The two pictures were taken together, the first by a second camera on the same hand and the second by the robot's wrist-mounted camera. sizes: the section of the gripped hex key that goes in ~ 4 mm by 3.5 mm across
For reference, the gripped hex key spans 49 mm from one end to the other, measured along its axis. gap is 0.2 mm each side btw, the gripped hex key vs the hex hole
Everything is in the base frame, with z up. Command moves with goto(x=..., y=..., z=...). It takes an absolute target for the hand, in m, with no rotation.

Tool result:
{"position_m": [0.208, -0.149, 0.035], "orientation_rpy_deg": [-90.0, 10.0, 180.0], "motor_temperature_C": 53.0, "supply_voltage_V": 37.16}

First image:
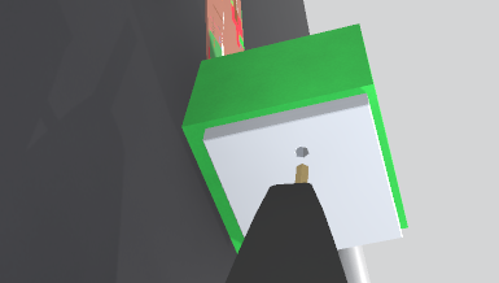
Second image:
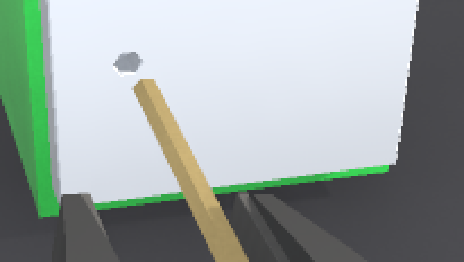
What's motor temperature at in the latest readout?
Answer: 53.0 C
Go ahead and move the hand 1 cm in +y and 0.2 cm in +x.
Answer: goto(x=0.210, y=-0.139, z=0.035)
